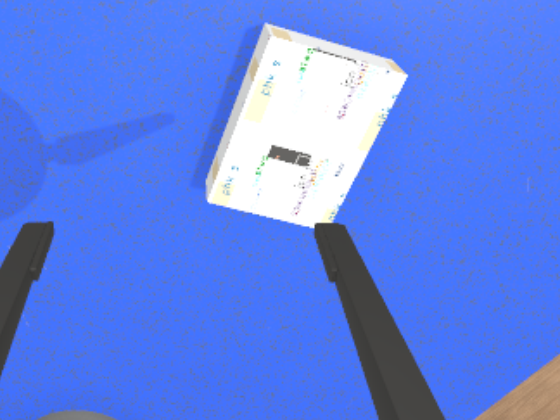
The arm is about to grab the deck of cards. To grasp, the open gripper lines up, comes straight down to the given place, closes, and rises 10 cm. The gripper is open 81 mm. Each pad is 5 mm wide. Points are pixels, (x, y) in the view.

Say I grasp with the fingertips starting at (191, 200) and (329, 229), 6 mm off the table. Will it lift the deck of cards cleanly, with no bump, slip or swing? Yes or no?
No
